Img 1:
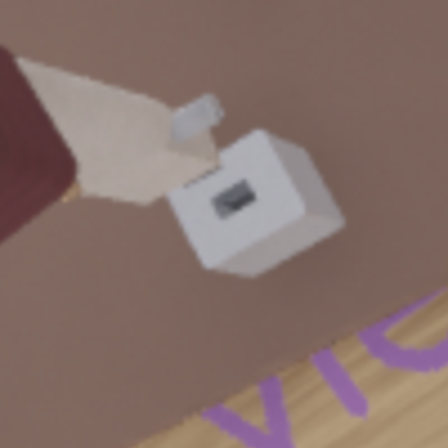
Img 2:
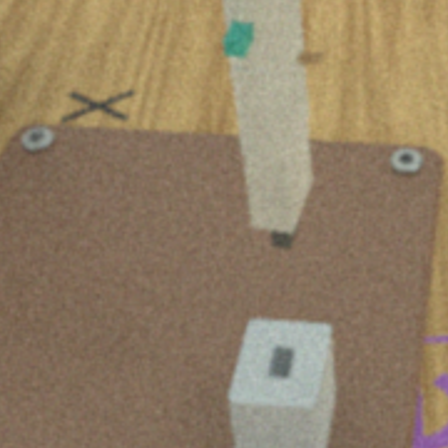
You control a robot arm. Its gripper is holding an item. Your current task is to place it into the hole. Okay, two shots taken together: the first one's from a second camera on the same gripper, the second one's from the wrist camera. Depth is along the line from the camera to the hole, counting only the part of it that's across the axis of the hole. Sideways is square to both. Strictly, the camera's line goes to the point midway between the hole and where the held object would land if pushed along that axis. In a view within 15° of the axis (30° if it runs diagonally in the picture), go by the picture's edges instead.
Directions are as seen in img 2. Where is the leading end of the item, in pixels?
(286,236)
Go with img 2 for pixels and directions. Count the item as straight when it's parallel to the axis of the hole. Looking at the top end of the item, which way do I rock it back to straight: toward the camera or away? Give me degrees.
Away from the camera, 3°
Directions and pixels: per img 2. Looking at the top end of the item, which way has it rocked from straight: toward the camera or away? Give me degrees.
Toward the camera, 3°
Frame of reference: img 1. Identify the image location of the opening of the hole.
(233,199)
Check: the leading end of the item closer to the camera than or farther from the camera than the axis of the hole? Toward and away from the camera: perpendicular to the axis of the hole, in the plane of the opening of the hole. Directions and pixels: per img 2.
Farther
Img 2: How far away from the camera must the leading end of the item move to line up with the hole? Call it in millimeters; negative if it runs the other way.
-2.9
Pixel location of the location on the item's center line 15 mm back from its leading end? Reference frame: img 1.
(119,148)
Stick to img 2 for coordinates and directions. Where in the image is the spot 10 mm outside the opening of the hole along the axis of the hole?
(275,300)
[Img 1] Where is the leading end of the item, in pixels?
(200,168)
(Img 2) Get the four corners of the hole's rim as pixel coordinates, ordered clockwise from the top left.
(273,346), (296,347), (289,378), (266,376)
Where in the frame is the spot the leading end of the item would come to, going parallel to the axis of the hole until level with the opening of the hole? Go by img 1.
(266,190)
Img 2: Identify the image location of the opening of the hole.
(281,361)
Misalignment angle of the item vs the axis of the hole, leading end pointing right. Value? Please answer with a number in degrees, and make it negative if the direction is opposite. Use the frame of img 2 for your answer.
1
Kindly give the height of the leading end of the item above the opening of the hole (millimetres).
16.6
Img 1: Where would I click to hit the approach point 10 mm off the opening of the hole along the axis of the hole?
(193,187)
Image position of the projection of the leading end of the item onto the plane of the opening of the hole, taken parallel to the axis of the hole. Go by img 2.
(294,339)
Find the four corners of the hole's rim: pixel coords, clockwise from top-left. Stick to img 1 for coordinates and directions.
(209,199), (245,177), (257,199), (220,221)
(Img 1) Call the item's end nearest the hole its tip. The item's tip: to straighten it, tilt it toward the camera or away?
Away, by 2°.
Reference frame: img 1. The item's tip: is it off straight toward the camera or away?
Toward, by 2°.
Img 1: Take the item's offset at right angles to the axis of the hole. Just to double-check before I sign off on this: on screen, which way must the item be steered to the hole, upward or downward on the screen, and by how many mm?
Downward, 1.8 mm
